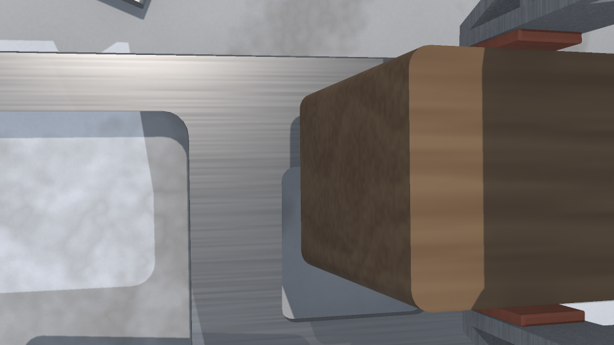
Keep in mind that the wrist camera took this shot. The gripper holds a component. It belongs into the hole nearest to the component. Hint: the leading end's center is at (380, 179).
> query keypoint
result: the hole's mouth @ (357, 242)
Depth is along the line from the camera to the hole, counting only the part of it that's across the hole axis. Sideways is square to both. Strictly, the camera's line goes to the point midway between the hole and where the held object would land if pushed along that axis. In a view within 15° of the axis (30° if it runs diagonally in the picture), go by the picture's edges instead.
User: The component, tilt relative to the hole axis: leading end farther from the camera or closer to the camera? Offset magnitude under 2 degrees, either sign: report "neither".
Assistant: neither
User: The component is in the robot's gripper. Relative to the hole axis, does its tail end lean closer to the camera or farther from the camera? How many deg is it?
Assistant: farther, 1 degree
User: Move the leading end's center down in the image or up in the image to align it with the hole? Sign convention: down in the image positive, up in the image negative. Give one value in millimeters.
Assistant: 16
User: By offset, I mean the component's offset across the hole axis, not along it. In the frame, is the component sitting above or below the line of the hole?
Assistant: Above
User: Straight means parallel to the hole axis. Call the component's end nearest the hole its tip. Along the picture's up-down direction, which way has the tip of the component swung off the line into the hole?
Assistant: Downward
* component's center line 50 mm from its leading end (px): (515, 177)
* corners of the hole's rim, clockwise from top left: (281, 167), (430, 164), (428, 313), (282, 323)
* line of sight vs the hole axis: 21 degrees
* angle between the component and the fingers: 0 degrees
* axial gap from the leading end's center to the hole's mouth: 13 mm
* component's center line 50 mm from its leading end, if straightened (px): (497, 205)
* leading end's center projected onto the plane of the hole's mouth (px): (362, 174)
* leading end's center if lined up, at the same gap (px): (375, 252)
